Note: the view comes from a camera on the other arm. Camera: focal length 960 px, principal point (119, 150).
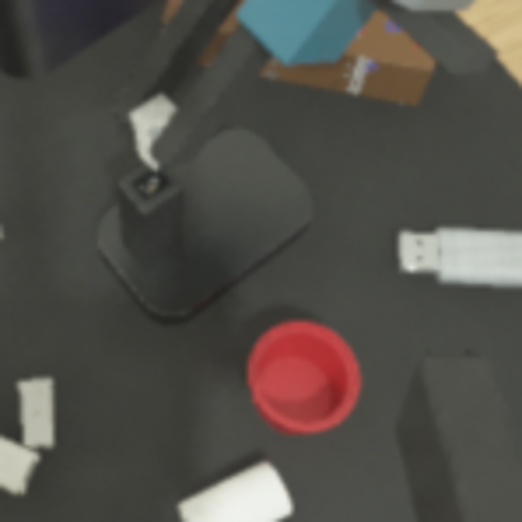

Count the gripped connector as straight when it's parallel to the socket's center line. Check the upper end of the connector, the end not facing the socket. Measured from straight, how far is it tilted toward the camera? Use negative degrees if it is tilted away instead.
-7°
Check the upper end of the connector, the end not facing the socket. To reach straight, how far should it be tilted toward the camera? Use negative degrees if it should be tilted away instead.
7°
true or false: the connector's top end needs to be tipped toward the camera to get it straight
true
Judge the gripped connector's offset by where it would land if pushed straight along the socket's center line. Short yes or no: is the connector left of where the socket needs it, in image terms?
No
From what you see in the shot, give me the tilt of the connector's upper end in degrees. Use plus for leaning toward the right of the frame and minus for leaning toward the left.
-5°
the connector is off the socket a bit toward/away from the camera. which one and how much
away, 2.3 mm
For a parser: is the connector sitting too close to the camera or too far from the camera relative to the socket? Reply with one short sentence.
It is too far from the camera.
